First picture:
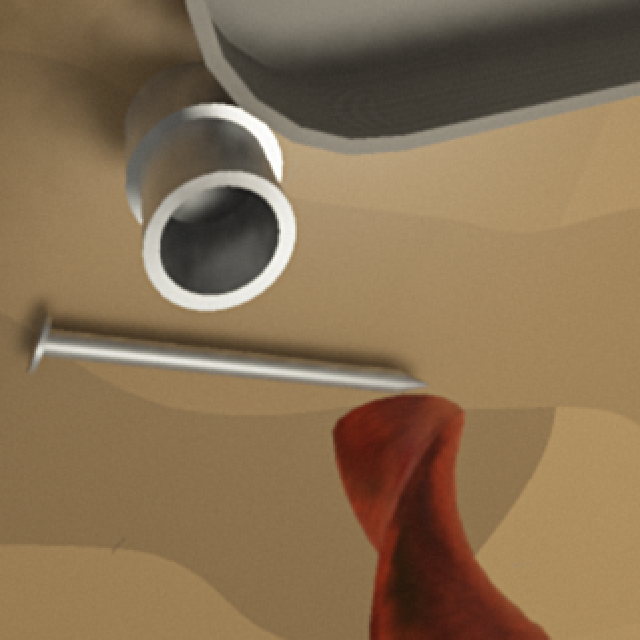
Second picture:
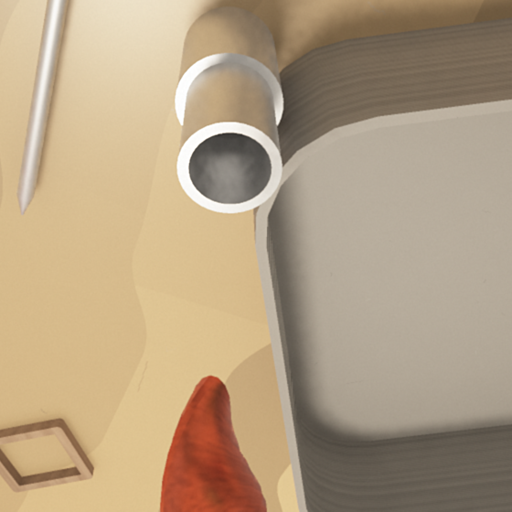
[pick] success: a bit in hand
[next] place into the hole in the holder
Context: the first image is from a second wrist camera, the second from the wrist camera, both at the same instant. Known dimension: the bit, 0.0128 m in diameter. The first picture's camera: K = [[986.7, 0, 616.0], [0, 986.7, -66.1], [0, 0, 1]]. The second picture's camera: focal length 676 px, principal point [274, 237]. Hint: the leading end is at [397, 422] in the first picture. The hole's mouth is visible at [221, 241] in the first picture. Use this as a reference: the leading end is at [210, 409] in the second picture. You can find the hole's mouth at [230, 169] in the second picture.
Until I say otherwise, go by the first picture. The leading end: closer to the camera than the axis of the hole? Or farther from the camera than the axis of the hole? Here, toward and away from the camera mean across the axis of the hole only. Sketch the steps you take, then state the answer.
The first picture: leading end at [397, 422], hole at [221, 241]
The second picture: leading end at [210, 409], hole at [230, 169]
Let g be the gap along the axis, d the offset away from the first picture's camera, and s the offset to the right in the first picture
s ≈ 11.3 mm
In the first picture it looks 22.5 mm out along the axis: 0.39 g + 0.92 d - 0.09 s = 22.5
In the second picture it looks -2.9 mm across the axis (right is positive): -0.95 d + 0.31 s = -2.9
Solving: g = 44.4 mm, d = 6.7 mm
Answer: farther
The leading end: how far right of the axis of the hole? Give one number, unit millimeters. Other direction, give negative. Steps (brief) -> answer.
Leading end at [397, 422], hole at [221, 241]
Gap along the axis ≈ 44.5 mm
Pushed straight in, it lands at [319, 249]
Its miss has a component of 89.7 px right
Scale that way ≈ 7.92 px/mm
Offset = 89.7 / 7.92 = 11.3 mm
Answer: 11.3
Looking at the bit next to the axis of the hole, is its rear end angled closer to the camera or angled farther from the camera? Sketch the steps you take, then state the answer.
If it were straight, the bit would be seen about 35° from end-on
It's seen about 30° from end-on
Its rear end leans 35 - 30 = 5° closer to the camera, so its leading end points farther from the camera
Answer: closer
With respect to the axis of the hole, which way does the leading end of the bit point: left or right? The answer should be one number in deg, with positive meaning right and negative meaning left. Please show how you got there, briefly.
Leading end at [397, 422]
20 mm back along its center line: [432, 550]
If it were straight, that would be at [457, 554]
The difference has a component of 23.4 px left
At about 13.17 px/mm, that's 23.4 / 13.17 = 1.8 mm
Its rear end leans asin(1.8 / 20) = 5° that way, so its leading end points right
Answer: 5
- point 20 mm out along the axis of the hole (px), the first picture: [236, 307]
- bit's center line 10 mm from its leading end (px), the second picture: [212, 465]
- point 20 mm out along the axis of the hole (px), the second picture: [230, 233]
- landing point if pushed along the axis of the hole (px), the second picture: [215, 227]
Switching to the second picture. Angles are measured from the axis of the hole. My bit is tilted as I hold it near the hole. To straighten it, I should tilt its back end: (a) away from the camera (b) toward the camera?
a
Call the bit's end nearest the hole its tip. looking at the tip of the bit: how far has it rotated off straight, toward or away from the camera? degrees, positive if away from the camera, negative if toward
+6°
